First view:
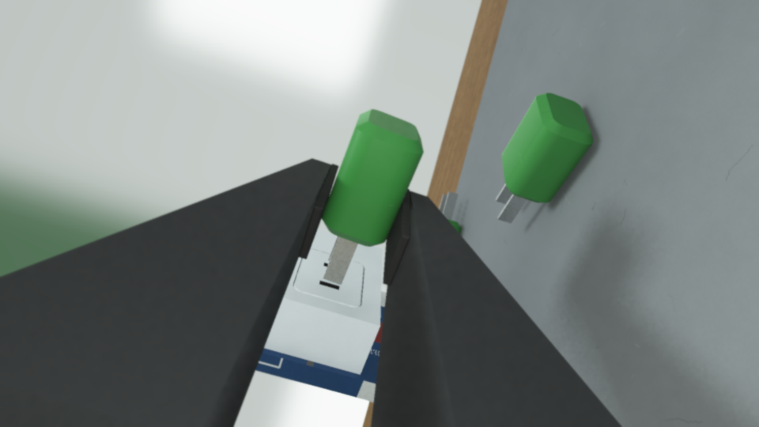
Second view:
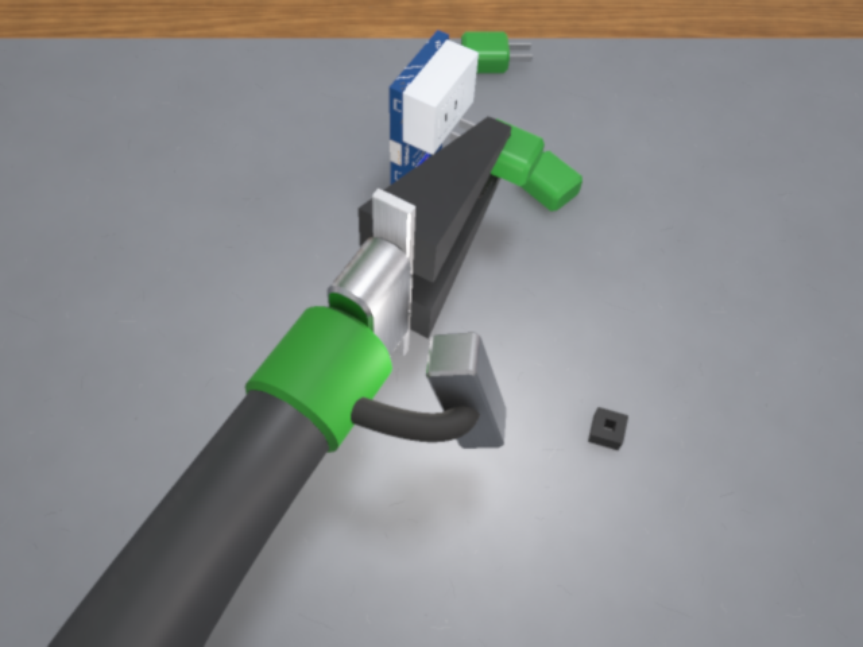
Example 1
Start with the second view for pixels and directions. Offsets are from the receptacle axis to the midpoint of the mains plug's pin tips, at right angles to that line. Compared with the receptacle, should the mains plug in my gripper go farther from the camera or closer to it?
It should go farther from the camera.
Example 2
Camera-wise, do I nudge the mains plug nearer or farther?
farther
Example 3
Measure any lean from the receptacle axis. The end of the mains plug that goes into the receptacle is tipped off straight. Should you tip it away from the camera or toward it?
away
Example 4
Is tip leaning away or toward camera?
toward
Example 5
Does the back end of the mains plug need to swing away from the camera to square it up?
No
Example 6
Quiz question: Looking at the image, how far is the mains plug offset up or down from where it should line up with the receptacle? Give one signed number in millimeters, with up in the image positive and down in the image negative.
-8.8 mm
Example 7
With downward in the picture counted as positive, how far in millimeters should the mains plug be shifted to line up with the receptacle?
-8.8 mm
